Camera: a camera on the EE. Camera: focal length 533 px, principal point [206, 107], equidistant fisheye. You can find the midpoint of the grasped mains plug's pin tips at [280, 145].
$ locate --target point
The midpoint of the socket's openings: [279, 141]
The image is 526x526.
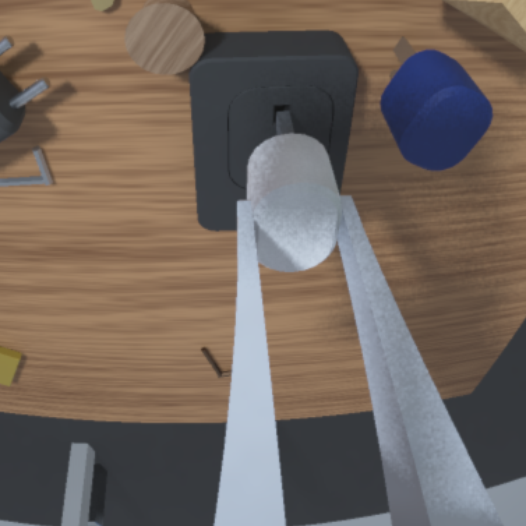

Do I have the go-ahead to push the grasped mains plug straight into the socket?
Yes. It's lined up and straight, so guide it straight in.
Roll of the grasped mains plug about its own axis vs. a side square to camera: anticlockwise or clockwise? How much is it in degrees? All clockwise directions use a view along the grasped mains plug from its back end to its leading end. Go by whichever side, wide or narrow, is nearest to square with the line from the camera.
Clockwise, 11.3°
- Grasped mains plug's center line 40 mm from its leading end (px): [296, 233]
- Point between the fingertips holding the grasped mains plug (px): [292, 209]
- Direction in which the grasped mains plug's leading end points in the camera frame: [0.00, -0.56, 0.83]
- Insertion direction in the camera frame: [-0.01, -0.55, 0.83]
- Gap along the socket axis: 2.1 mm
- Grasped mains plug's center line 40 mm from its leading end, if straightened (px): [297, 232]
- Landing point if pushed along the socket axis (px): [279, 141]
